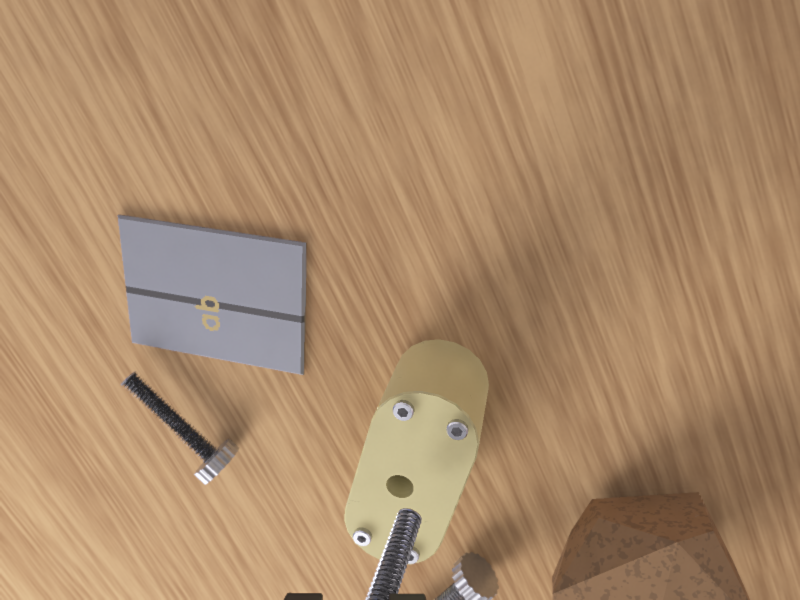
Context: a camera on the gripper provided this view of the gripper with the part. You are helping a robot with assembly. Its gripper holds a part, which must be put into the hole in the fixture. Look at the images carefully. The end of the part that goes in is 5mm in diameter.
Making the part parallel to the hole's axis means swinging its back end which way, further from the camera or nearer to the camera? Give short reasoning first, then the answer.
Tip at (410, 515)
10 mm back along its center line: (394, 560)
If it were straight, that would be at (399, 554)
The difference has a component of 8.6 px further from the camera
At about 4.05 px/mm, that's 8.6 / 4.05 = 2.1 mm
Its back end leans asin(2.1 / 10) = 12° that way, so its tip points nearer to the camera
Answer: nearer
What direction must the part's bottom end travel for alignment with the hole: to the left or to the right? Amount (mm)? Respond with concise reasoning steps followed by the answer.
Tip at (410, 515), hole at (399, 486)
Gap along the axis ≈ 6.8 mm
Pushed straight in, it lands at (416, 492)
Its miss has a component of 18.0 px to the right
Scale that way ≈ 4.91 px/mm
Offset = 18.0 / 4.91 = 3.7 mm
Answer: 3.7 mm left
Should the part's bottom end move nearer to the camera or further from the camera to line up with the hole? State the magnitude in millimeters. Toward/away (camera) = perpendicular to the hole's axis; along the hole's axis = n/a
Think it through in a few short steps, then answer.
Tip at (410, 515), hole at (399, 486)
Gap along the axis ≈ 6.8 mm
Pushed straight in, it lands at (416, 492)
Its miss has a component of 0.0 px further from the camera
Scale that way ≈ 3.81 px/mm
Offset = 0.0 / 3.81 = 0.0 mm
Answer: 0.0 mm
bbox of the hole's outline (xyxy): [386, 475, 413, 498]
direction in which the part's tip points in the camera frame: [0.30, -0.55, 0.78]
